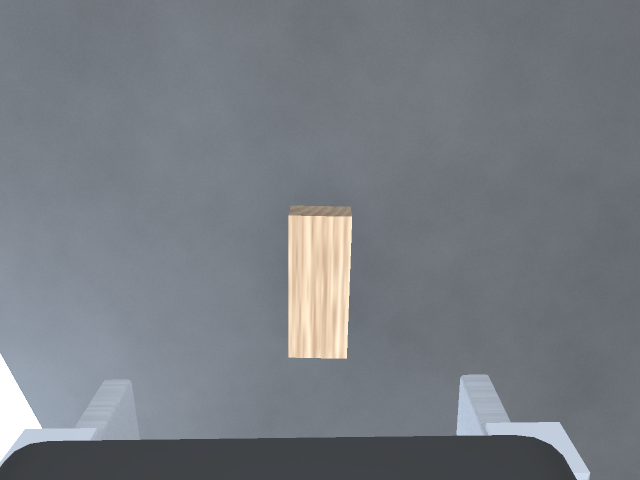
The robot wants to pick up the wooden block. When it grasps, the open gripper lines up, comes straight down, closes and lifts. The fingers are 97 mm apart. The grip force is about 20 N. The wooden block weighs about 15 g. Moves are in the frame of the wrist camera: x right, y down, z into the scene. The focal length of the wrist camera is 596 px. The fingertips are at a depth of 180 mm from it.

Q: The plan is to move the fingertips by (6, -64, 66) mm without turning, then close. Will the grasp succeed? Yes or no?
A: Yes
